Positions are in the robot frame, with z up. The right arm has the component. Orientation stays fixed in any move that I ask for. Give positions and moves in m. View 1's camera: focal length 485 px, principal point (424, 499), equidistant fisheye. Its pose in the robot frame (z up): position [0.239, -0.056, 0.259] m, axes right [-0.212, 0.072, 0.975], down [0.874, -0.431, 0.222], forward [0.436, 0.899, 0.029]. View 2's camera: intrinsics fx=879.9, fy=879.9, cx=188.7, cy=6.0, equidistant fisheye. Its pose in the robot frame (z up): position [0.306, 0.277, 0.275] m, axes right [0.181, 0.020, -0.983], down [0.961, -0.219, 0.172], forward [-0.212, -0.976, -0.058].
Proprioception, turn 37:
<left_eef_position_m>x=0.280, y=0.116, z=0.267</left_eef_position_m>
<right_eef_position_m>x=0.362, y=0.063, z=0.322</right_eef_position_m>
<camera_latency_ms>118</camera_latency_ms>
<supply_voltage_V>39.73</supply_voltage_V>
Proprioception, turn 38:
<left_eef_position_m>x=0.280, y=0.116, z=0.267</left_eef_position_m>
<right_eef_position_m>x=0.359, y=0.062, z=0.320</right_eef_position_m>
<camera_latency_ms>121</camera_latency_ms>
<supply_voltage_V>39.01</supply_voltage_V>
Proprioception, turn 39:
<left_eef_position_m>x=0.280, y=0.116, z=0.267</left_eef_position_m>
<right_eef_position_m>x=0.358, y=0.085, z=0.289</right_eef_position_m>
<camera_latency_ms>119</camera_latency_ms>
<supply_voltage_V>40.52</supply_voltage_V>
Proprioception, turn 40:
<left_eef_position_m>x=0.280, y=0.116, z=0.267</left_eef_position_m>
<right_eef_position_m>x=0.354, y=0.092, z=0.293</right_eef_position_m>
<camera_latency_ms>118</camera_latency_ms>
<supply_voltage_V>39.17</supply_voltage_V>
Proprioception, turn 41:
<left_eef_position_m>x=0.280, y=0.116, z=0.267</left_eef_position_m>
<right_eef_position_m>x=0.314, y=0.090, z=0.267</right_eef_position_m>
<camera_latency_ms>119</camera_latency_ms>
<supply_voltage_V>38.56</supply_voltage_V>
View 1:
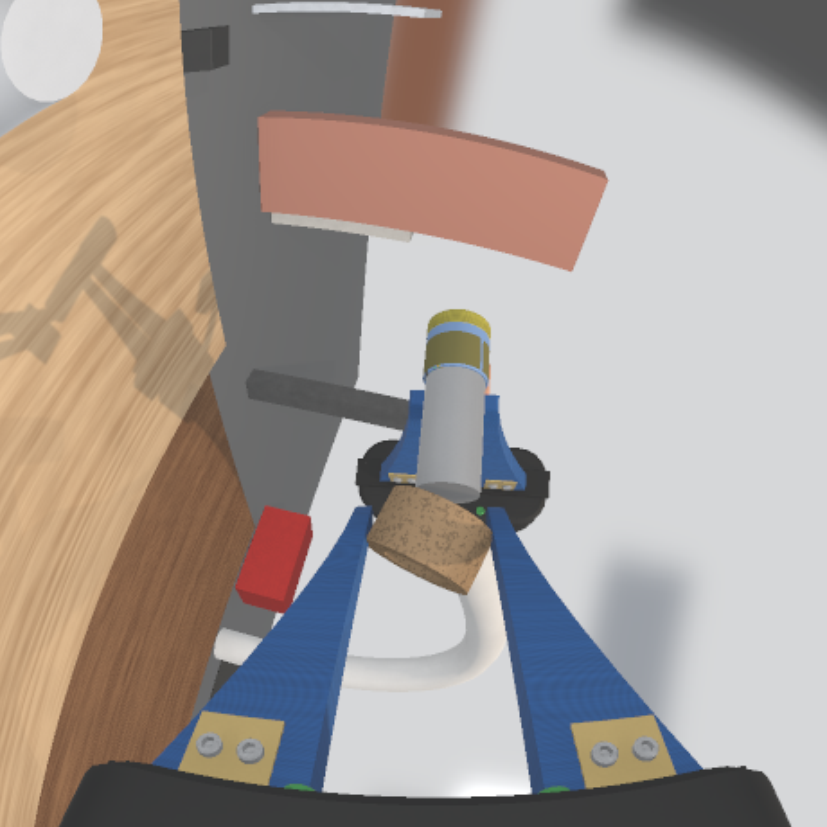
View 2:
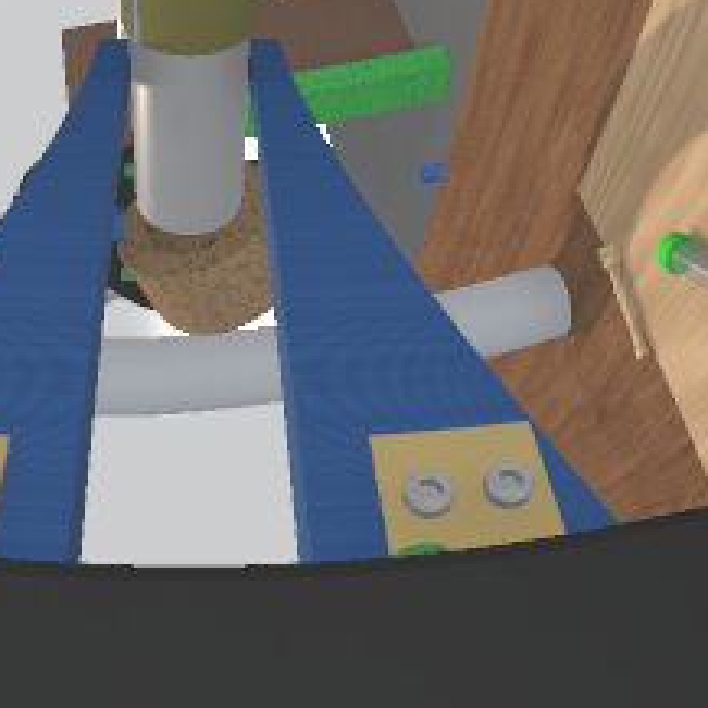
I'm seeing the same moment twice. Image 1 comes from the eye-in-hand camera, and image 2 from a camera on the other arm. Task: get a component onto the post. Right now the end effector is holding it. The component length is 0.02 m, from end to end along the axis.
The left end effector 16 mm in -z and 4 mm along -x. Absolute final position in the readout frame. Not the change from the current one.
x=0.276, y=0.116, z=0.251
